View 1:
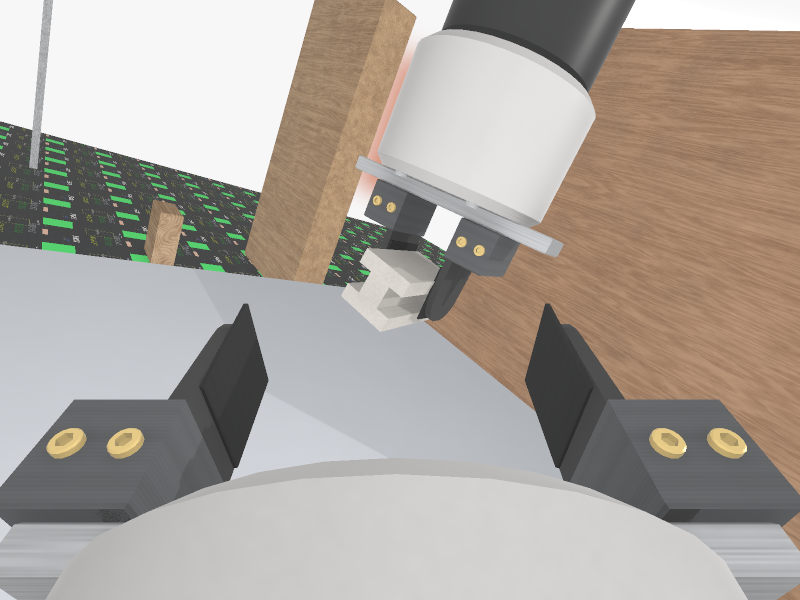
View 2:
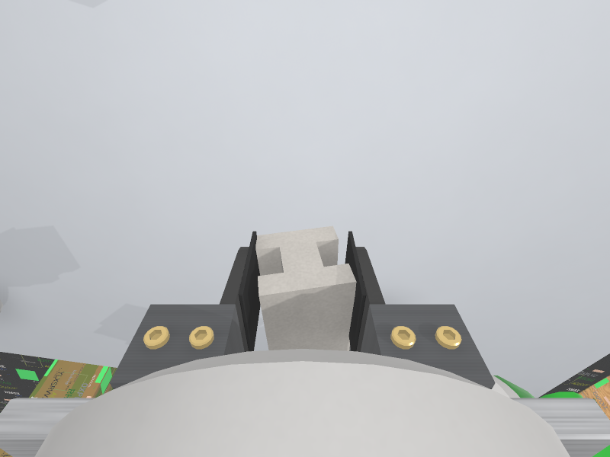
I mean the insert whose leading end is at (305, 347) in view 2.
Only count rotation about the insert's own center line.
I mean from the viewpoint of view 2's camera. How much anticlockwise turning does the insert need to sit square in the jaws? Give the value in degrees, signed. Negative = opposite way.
-9
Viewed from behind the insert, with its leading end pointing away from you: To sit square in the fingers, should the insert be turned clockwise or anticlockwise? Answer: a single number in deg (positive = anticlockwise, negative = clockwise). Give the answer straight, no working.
-9
